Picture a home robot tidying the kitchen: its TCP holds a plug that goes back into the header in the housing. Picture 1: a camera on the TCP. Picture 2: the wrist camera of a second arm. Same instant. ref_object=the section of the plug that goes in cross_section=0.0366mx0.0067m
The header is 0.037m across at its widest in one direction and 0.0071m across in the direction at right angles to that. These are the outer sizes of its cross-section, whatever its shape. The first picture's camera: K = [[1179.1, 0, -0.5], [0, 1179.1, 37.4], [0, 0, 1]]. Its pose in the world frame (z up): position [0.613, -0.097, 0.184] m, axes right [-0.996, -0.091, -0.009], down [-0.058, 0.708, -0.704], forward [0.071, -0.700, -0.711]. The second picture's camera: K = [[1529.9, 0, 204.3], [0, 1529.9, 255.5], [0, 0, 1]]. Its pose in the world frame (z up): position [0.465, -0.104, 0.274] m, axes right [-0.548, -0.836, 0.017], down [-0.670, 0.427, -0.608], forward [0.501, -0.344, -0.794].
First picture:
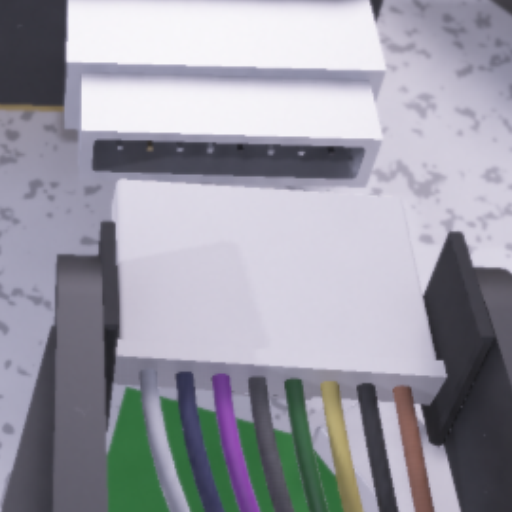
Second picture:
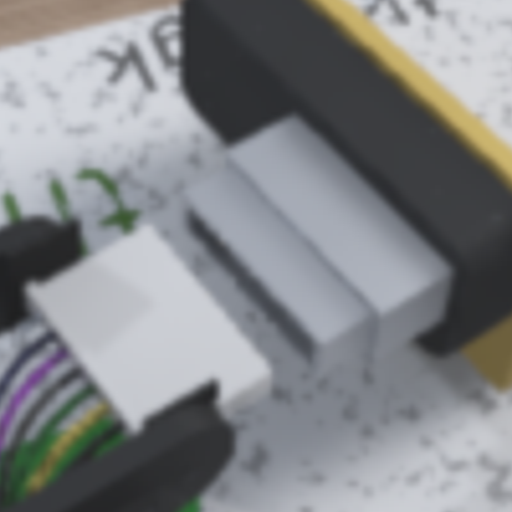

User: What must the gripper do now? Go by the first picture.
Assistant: Swing the plug's rear end 3° toward the viewer, pivoting on its leading end. Roll it 3° anticlockwise, as seen from its rear end. Move the plug 3.1 mm to the left and 3.9 mm away from the viewer. Then slide it straight in.
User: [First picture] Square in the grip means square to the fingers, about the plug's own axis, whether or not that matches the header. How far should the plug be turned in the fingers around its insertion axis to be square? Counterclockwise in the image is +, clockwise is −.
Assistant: 3°
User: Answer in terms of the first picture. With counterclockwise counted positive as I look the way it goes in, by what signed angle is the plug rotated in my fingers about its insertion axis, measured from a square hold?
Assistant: -3°
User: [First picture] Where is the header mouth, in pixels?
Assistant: (226, 159)
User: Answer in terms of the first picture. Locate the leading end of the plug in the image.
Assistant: (254, 201)
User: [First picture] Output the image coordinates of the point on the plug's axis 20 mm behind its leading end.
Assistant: (270, 342)
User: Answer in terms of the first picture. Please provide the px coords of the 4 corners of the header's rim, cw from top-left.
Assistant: (93, 139), (366, 147), (356, 179), (91, 171)
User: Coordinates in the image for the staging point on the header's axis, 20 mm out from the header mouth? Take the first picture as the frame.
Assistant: (240, 282)
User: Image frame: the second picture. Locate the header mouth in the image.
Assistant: (248, 283)
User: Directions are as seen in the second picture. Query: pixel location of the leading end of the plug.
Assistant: (208, 304)
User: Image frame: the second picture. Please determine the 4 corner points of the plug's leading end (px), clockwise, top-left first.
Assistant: (148, 222), (273, 371), (272, 390), (148, 243)
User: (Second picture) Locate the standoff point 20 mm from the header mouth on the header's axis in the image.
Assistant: (155, 337)
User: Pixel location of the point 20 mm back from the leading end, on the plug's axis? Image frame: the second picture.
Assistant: (111, 363)
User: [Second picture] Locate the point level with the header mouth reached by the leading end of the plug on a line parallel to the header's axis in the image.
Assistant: (257, 276)
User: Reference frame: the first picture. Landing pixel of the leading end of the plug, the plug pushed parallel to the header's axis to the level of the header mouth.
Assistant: (246, 139)
